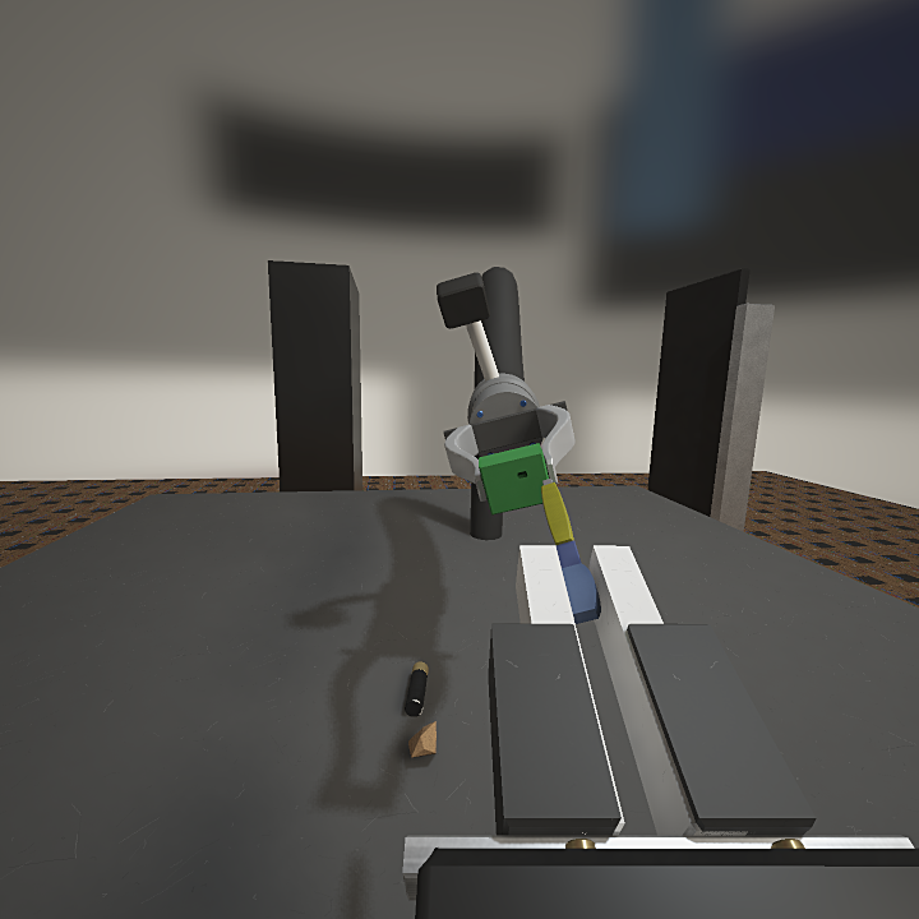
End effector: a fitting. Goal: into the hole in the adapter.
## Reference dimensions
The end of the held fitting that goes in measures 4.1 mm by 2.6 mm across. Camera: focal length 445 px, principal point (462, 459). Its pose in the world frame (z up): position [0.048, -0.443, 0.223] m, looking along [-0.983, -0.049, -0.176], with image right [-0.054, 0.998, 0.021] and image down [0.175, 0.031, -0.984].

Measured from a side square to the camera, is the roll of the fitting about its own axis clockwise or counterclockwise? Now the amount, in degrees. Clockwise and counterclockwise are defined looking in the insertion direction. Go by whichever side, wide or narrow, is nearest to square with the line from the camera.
Unclear from this view: somewhere between 25° clockwise and 12° counterclockwise. A closer look or another angle would help.
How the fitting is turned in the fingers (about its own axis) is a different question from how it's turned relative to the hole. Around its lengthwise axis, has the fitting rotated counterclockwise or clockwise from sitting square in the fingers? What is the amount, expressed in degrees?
Hard to tell from this view: somewhere between 4° counterclockwise and 40° counterclockwise. I'd look again from closer, or from another side.
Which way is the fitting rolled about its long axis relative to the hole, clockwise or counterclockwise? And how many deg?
Unclear from this view: probably between 2° counterclockwise and 39° counterclockwise. I'd look again from closer, or from another side.
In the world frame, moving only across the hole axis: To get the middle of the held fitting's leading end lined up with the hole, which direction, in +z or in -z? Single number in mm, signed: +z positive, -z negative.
-4.1
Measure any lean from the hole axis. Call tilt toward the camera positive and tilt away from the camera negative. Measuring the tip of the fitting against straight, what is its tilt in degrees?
+17°
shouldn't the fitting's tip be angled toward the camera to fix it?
no
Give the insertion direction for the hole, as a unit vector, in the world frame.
[-1.00, 0.00, 0.10]
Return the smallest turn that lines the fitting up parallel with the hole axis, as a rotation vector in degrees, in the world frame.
[0, -17, -3]
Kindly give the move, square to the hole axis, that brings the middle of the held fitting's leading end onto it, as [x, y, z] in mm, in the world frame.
[-0.4, -8.9, -4.1]
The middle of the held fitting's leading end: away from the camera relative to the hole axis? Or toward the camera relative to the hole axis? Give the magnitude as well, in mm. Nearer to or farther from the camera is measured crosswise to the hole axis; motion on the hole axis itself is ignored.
0.8 mm toward
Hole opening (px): (522, 474)
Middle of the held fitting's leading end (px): (547, 481)
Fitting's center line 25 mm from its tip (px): (558, 520)
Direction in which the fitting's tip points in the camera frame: [0.00, -0.54, 0.84]
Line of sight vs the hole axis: 18°
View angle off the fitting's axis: 37°
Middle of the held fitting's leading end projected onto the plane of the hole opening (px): (541, 467)
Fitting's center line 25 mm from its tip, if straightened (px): (556, 503)
